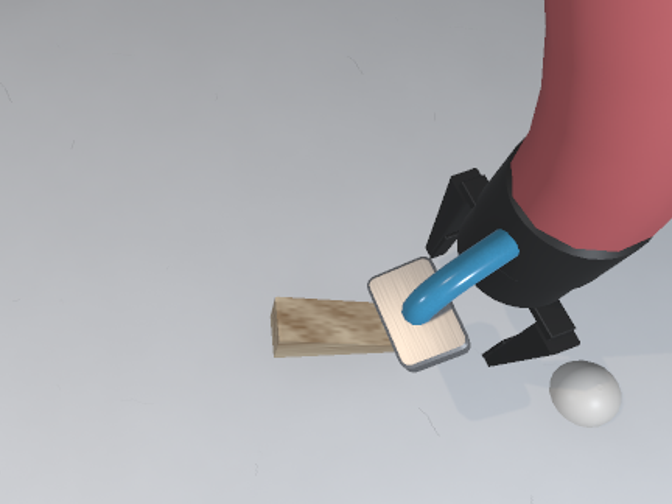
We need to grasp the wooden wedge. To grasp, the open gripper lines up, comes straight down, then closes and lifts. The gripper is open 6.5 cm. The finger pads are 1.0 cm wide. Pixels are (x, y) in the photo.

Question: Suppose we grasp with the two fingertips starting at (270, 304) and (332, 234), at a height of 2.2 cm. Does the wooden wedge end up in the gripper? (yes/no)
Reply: no
